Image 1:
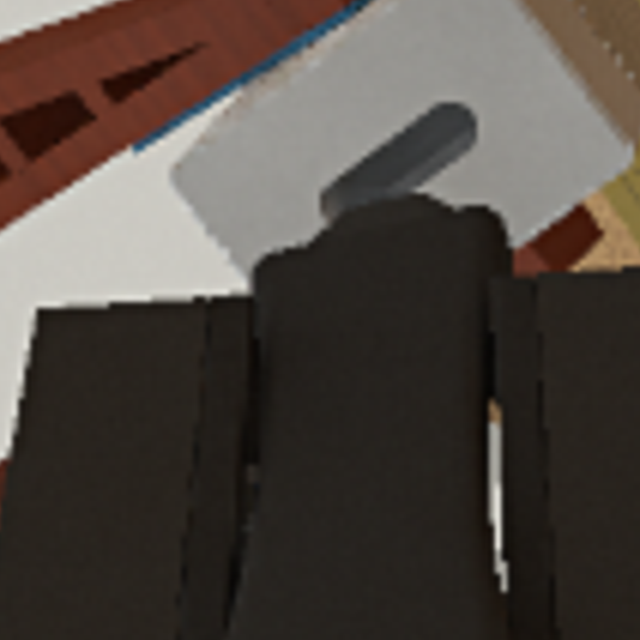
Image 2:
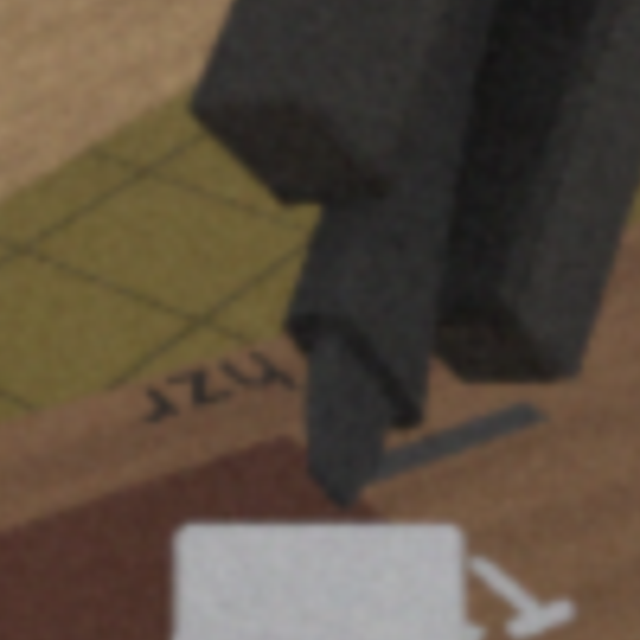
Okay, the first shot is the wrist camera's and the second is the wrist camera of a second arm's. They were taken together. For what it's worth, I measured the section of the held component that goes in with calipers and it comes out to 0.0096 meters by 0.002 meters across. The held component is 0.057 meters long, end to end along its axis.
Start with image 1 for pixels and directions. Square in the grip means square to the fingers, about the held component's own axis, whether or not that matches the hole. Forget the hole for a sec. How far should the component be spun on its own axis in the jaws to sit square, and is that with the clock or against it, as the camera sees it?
10.1 degrees with the clock
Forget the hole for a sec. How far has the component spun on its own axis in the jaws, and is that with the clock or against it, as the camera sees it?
10.1 degrees against the clock
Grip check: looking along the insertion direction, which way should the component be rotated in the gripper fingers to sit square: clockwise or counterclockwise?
Clockwise
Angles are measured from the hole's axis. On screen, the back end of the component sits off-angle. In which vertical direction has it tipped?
Down
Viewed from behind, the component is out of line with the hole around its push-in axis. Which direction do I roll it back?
Counterclockwise
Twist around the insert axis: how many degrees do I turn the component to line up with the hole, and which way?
25.3°, counterclockwise
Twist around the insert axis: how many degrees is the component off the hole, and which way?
25.3°, clockwise
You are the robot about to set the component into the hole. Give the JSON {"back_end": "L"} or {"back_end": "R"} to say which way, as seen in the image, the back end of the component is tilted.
{"back_end": "R"}
